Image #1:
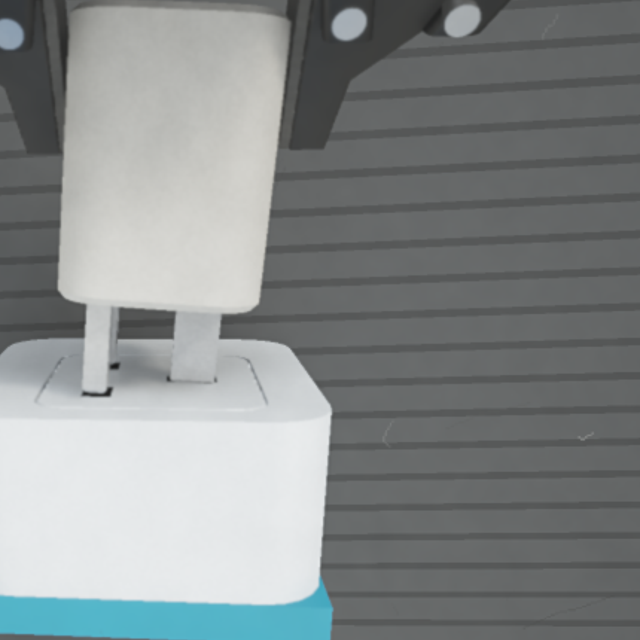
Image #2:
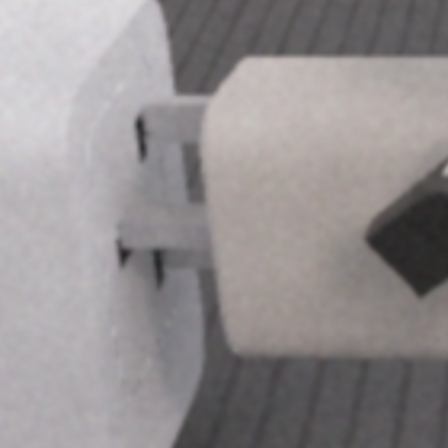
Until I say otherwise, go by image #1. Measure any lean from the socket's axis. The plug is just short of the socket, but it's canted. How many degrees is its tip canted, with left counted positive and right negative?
+4°

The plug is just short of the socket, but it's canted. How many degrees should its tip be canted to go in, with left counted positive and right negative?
-4°

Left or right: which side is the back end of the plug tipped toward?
Right

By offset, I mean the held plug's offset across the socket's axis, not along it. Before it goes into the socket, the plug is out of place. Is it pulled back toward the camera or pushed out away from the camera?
Pulled back
